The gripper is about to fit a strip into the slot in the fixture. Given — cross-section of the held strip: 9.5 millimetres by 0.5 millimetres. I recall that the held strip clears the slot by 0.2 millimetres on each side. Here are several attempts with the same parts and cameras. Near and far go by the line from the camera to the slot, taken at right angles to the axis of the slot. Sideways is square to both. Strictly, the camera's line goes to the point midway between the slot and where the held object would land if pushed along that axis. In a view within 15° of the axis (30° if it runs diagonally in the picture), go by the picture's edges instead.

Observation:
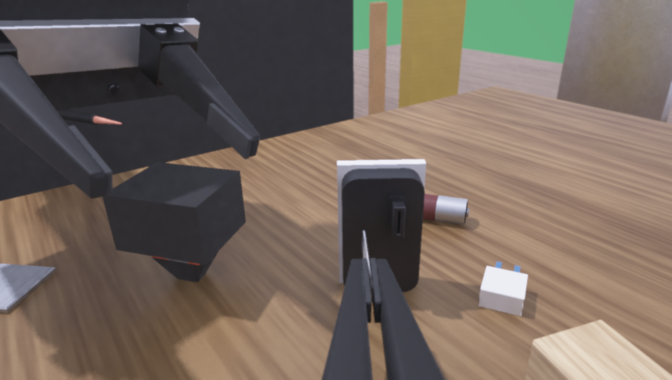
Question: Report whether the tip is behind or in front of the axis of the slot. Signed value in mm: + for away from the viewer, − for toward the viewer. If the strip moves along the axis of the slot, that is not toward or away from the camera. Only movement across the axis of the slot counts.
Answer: 1

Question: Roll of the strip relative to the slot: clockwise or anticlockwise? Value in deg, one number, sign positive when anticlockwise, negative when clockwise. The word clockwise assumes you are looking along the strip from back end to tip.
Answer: -1

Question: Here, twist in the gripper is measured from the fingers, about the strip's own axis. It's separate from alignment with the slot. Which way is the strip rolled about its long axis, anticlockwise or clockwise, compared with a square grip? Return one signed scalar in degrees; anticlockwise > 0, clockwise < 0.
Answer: -1

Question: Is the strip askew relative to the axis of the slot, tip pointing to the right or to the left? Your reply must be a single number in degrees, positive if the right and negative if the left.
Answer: 0
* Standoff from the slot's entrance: 6 mm

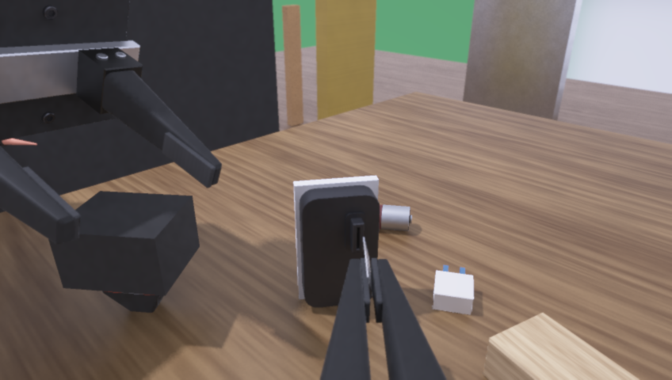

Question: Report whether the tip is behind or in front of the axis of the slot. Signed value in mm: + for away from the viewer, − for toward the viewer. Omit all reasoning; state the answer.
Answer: -1

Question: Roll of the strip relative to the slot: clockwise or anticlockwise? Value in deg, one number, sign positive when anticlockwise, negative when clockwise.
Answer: 13

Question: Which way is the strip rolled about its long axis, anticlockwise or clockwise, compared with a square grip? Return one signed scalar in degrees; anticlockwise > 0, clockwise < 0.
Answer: 13

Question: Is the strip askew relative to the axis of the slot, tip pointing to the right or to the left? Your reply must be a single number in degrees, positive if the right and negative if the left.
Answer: 9
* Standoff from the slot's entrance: 10 mm

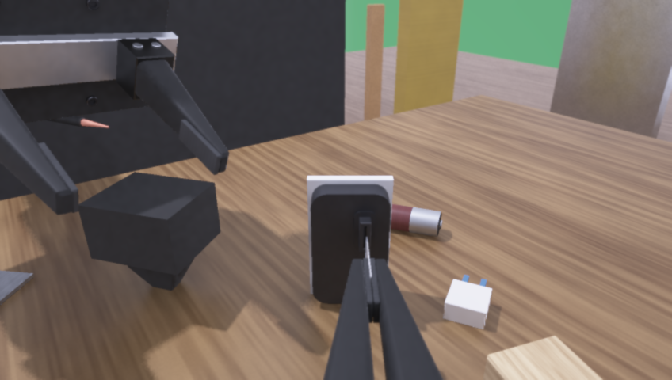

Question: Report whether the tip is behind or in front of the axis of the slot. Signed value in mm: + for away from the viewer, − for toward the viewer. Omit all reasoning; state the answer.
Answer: 0

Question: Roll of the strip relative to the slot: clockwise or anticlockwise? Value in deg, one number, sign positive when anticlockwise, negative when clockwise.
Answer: 0

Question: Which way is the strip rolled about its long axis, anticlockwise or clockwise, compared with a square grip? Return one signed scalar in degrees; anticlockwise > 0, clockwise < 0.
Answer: 0

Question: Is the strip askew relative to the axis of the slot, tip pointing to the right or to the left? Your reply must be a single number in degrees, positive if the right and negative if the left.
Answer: 0
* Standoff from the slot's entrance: 7 mm
